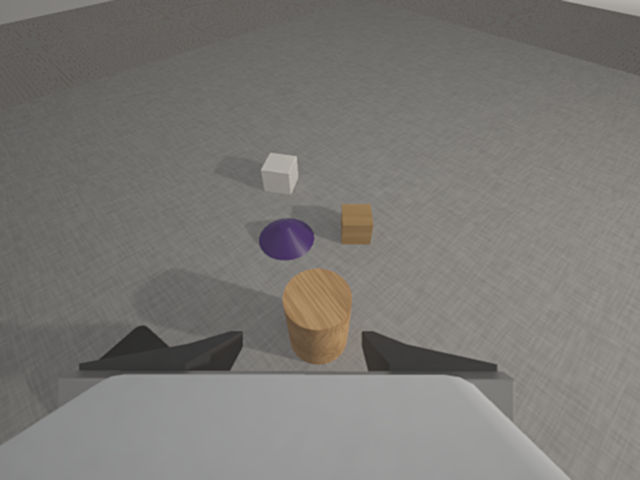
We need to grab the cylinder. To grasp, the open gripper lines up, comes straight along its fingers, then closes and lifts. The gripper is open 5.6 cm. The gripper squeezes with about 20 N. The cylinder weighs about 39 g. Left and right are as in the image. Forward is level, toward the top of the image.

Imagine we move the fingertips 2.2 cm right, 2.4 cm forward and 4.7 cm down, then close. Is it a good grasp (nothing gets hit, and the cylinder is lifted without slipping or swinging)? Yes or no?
No

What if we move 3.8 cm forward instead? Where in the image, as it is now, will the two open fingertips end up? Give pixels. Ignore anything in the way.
[254, 271] and [356, 271]

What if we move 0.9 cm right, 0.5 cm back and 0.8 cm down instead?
[263, 354] and [379, 355]

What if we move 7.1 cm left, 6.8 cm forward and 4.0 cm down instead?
[166, 269] and [246, 269]

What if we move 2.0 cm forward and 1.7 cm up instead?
[242, 282] and [361, 282]
